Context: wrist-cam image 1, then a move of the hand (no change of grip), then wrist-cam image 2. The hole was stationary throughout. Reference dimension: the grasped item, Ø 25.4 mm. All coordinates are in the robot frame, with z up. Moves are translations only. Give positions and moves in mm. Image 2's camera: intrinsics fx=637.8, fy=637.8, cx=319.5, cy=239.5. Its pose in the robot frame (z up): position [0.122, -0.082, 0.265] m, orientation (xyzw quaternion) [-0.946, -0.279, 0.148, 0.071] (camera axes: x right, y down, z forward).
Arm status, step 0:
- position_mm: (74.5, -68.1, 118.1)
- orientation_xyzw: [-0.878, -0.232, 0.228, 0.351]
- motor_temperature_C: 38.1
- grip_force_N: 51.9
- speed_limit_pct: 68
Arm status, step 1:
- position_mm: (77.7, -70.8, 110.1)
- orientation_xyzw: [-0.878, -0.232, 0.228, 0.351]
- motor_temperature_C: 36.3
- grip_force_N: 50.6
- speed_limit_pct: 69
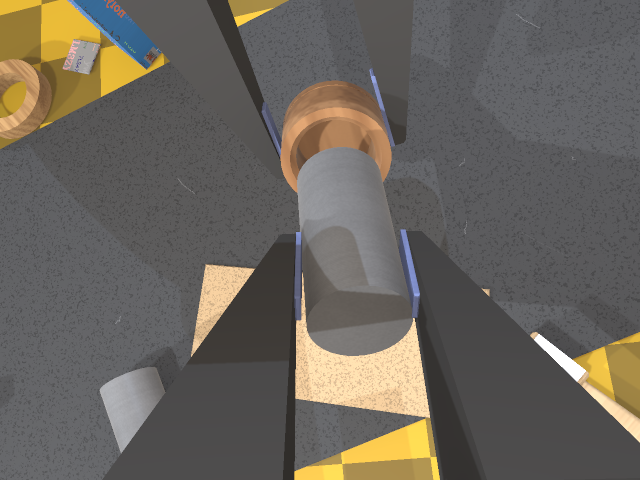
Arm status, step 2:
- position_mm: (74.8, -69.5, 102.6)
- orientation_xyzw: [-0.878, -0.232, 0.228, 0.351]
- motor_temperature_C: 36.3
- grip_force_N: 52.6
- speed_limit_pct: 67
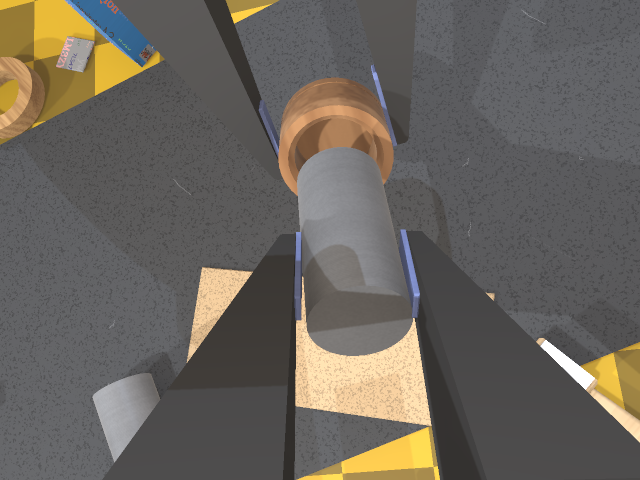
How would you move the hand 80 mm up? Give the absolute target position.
(74.8, -69.5, 182.6)
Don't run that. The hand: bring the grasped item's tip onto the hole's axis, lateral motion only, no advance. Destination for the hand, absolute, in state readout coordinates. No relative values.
(74.5, -69.7, 102.7)
